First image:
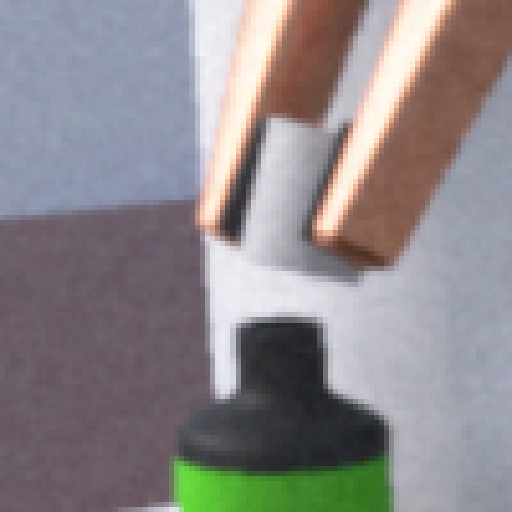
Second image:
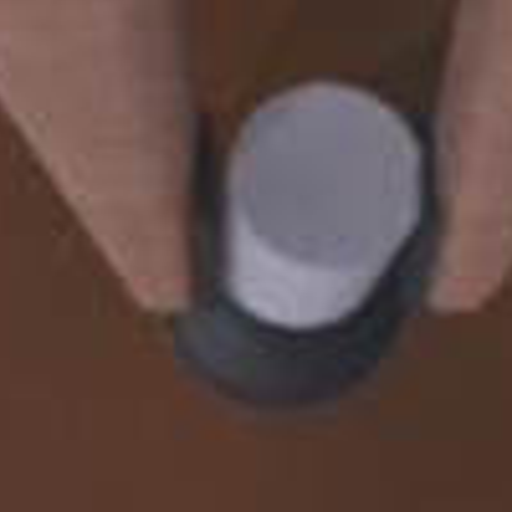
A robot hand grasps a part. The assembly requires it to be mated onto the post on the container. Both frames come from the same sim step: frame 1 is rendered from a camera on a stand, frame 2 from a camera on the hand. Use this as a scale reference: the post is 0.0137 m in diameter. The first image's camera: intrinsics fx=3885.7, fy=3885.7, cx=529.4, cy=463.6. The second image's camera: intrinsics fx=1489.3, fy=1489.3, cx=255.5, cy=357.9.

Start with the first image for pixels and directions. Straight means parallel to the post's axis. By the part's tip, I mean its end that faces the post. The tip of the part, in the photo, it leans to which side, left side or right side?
left
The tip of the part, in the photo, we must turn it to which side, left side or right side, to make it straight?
right
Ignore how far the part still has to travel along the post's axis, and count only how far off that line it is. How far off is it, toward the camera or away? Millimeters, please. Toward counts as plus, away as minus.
-3.1 mm
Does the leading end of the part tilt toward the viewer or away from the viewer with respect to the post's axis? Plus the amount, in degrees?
8° toward
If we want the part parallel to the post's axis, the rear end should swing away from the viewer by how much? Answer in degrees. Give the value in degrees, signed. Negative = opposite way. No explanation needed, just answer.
-8
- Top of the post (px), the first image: [279, 324]
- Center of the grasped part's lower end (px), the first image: [299, 272]
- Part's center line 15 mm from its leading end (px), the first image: [322, 173]
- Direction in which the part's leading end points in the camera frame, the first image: [-0.23, 0.97, 0.07]
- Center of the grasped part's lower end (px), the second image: [298, 243]
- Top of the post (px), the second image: [297, 283]
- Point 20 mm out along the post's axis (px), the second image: [316, 287]
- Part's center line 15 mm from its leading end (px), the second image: [318, 198]
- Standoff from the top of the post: 7.2 mm
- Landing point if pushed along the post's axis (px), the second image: [291, 244]
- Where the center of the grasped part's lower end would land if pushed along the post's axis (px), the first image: [301, 319]
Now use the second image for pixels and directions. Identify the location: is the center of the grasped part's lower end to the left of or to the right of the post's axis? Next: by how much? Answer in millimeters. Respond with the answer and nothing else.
0.6 mm left
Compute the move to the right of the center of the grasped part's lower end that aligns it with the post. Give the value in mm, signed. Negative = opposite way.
0.6
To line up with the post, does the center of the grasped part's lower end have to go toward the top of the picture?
No
